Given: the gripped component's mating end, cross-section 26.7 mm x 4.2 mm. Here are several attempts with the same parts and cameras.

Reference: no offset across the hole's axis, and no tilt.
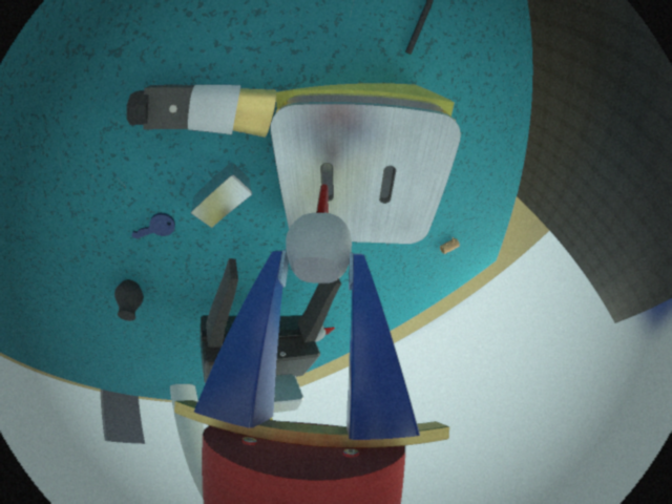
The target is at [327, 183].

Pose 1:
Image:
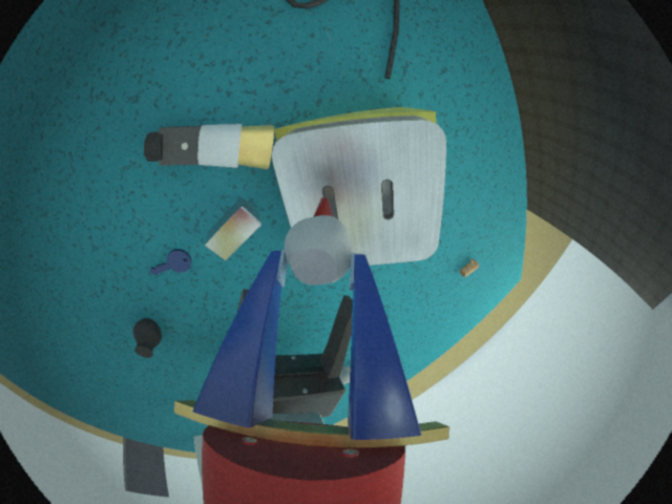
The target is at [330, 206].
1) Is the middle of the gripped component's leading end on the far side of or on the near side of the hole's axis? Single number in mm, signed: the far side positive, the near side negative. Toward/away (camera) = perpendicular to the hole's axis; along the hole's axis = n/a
-3
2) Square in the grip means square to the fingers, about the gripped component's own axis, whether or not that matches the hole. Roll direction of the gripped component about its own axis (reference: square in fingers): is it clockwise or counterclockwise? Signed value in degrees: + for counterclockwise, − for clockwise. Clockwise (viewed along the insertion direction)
+14
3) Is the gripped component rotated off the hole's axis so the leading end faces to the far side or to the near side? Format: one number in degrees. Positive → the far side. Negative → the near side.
+2
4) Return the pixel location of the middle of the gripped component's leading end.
[329, 216]
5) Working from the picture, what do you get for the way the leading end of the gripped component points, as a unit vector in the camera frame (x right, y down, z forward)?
[0.12, -0.58, 0.80]

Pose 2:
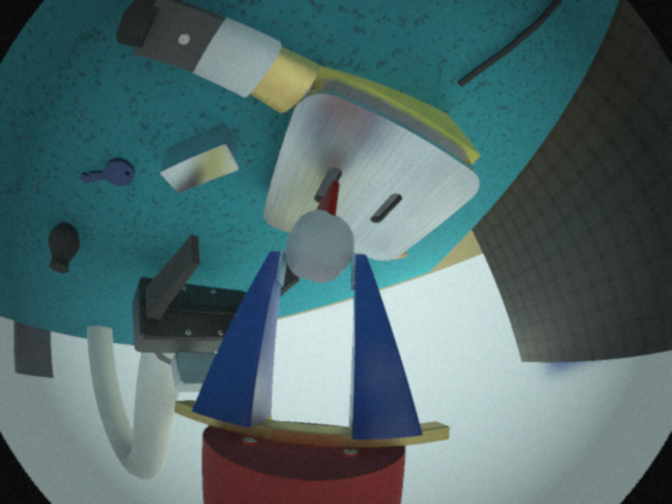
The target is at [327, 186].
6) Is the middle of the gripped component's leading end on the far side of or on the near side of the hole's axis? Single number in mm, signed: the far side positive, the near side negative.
+3
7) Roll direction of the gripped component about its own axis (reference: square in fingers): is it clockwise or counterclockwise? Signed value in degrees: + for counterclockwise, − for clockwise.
-25
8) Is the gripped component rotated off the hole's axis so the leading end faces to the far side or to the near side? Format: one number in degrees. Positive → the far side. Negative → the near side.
0
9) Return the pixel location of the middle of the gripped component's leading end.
[327, 195]
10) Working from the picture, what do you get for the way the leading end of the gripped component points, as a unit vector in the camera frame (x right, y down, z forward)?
[0.10, -0.84, 0.53]

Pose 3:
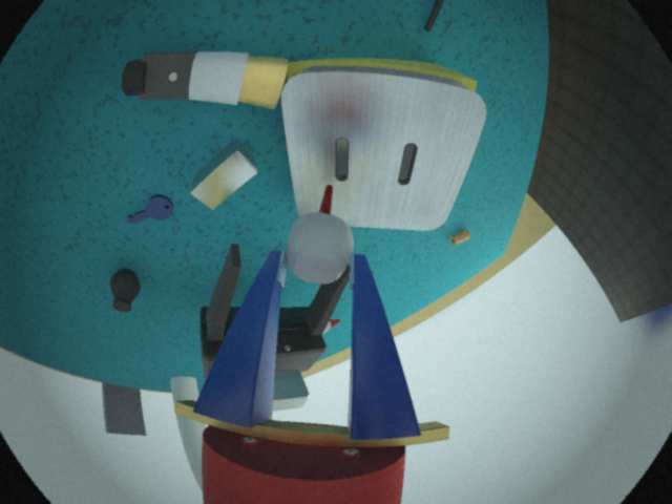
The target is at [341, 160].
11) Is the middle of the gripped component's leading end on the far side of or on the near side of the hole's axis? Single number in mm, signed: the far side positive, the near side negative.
+19
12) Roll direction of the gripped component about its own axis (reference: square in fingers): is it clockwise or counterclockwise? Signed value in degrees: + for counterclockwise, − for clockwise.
-14
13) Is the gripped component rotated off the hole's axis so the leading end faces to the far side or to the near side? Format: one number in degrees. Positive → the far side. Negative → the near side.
+2
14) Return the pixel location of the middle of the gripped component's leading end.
[325, 201]
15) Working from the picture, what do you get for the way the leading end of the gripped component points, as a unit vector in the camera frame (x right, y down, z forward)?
[0.05, -0.77, 0.63]

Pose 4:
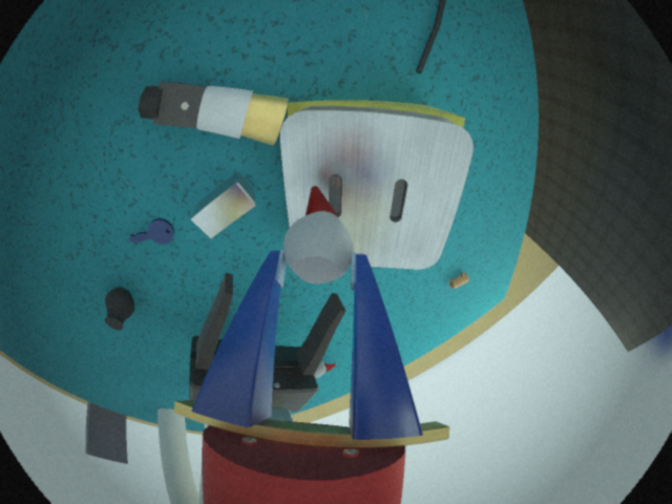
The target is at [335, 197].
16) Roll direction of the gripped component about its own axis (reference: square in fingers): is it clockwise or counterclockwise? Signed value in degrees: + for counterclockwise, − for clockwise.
+27
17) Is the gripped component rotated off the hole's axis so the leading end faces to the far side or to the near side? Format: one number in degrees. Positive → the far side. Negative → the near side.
-9
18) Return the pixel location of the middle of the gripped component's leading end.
[324, 201]
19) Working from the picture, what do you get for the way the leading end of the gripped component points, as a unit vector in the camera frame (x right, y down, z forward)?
[0.05, -0.77, 0.63]

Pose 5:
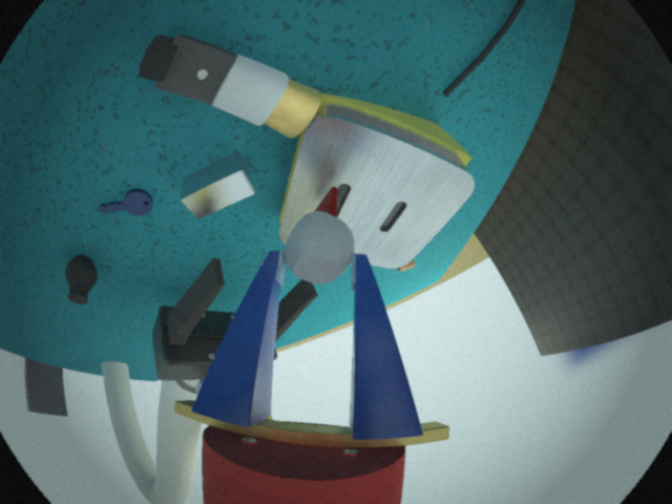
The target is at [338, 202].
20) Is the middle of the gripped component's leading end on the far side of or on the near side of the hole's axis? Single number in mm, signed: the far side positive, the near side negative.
-6
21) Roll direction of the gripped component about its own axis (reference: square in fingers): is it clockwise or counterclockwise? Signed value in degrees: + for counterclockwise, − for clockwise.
-30
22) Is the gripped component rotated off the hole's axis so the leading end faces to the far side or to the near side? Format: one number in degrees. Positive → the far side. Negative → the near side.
+1
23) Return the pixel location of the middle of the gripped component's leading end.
[325, 201]
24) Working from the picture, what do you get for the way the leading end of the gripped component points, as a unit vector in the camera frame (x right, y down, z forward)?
[0.05, -0.77, 0.63]

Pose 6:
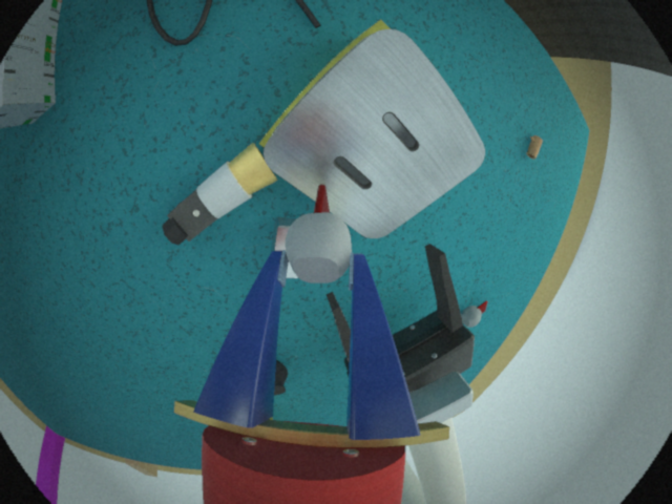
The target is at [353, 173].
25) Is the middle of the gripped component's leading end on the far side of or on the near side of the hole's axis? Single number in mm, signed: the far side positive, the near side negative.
+8
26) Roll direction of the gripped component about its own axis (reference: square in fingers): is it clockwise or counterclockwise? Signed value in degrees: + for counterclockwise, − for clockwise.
+6
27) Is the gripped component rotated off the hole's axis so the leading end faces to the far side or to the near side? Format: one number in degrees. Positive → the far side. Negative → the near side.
-5
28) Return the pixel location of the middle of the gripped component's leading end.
[324, 201]
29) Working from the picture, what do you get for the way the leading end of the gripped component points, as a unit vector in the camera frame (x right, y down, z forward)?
[0.05, -0.77, 0.63]

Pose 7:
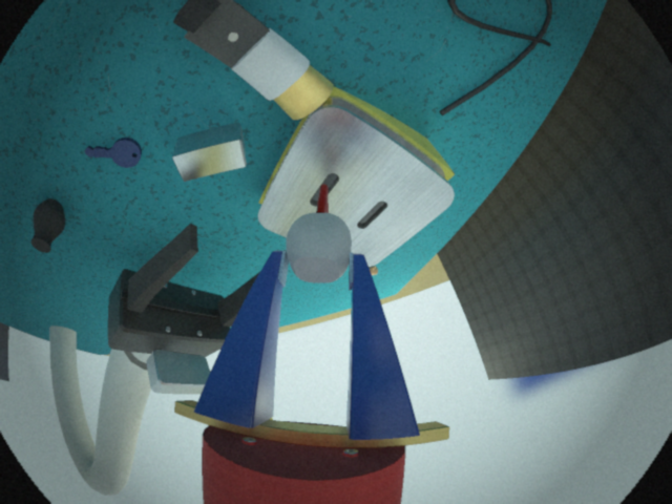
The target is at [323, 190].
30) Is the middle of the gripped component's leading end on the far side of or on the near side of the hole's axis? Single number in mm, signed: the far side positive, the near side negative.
-4
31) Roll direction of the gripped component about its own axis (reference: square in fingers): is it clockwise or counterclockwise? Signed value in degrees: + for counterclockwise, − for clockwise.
0
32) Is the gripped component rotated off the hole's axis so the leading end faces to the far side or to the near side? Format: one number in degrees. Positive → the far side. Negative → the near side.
0
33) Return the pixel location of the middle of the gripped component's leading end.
[324, 201]
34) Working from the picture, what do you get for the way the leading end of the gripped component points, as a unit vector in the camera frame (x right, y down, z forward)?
[0.05, -0.77, 0.63]
